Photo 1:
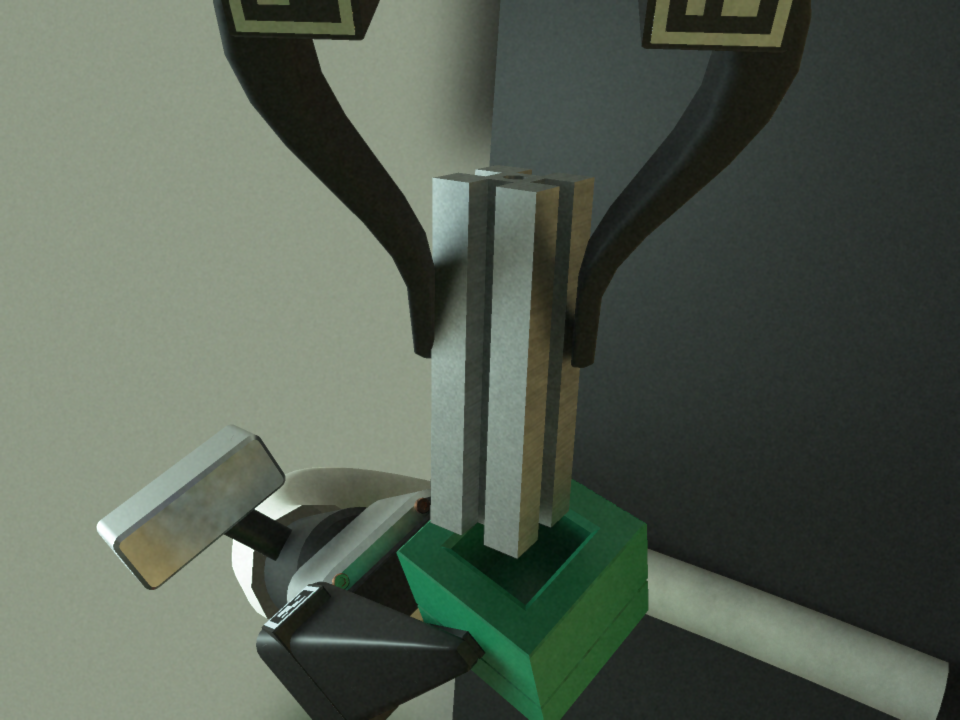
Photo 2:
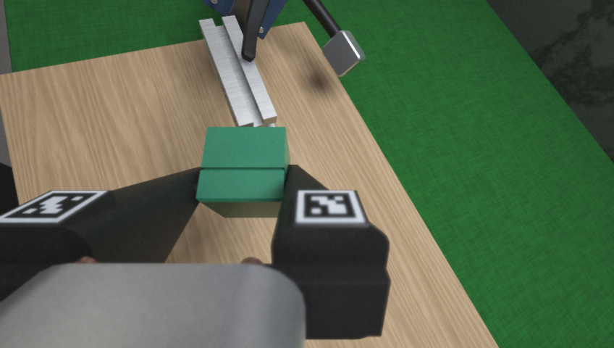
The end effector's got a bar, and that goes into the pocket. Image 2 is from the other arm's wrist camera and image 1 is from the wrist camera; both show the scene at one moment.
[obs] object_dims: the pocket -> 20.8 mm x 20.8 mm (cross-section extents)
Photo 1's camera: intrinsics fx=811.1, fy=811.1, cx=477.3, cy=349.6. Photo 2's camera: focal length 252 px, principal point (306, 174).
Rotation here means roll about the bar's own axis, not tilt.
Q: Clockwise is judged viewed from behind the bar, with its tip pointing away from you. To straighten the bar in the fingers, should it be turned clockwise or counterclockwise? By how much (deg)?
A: 28° counterclockwise

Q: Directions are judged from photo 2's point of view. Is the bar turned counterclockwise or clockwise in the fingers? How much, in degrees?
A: 28° counterclockwise
